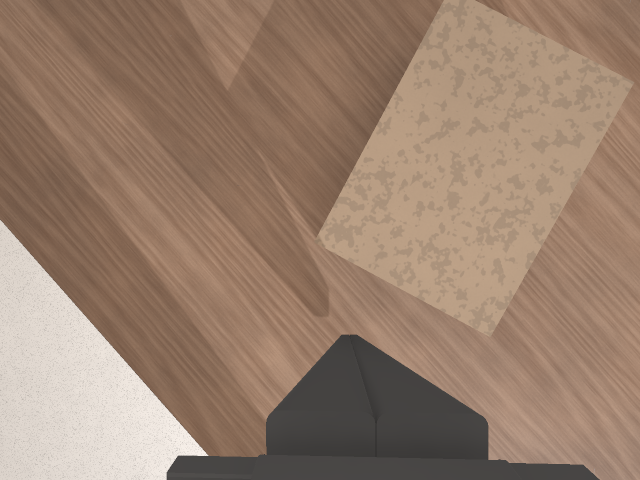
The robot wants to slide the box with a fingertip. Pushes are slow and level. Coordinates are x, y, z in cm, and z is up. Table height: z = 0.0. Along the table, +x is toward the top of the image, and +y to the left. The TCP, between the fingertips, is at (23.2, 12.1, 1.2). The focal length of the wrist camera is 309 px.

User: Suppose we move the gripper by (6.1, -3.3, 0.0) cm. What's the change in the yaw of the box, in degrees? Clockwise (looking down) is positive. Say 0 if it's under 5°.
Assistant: 0

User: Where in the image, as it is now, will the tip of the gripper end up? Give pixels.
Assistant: (411, 234)

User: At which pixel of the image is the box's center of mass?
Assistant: (451, 173)

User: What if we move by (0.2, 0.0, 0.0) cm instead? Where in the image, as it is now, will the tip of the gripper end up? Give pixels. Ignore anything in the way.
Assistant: (350, 344)

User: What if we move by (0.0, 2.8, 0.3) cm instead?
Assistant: (297, 349)

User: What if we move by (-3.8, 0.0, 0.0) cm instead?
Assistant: (349, 418)

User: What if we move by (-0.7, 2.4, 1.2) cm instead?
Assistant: (301, 369)

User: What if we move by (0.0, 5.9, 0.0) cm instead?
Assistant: (239, 347)
